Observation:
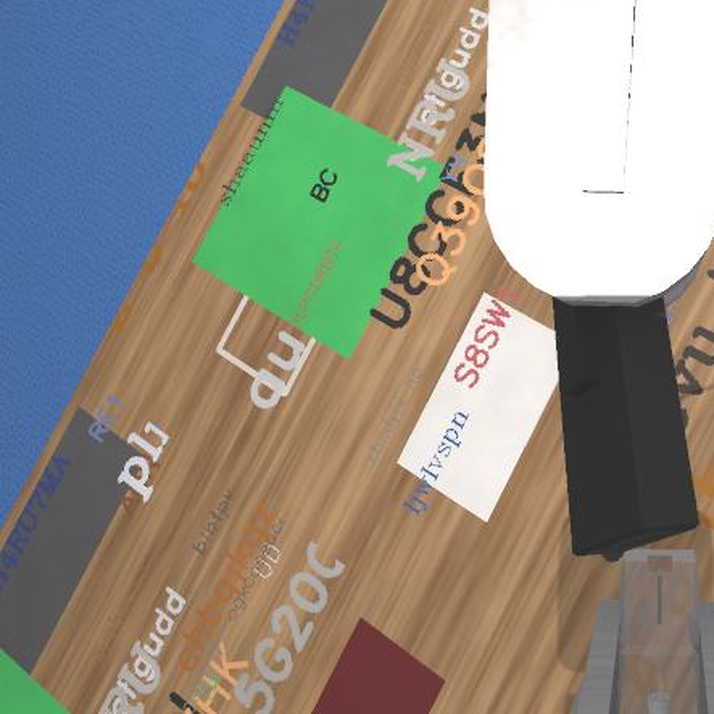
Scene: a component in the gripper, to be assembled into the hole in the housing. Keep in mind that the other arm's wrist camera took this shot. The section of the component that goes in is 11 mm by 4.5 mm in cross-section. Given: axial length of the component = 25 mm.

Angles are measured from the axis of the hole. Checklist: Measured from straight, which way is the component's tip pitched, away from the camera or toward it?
The tip is pitched 18.6° toward the camera.
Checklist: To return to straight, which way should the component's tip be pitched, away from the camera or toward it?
The tip should be pitched 18.6° away from the camera.
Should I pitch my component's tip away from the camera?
Yes.
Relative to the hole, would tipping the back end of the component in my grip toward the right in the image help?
Yes
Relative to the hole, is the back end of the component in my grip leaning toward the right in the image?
No
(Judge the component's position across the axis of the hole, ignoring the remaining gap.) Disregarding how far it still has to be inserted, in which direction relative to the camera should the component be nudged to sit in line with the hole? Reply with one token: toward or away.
away
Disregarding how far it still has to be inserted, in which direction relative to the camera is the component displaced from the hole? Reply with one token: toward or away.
toward
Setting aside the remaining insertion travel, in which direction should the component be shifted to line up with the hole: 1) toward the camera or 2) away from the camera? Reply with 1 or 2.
2
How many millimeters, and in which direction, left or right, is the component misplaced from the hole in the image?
2.9 mm, left
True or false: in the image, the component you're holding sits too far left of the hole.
True
